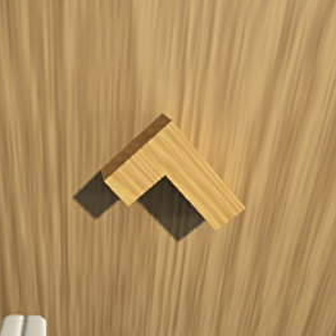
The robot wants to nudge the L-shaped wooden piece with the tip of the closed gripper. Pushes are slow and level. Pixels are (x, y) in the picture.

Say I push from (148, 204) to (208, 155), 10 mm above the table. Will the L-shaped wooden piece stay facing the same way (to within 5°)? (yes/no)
no
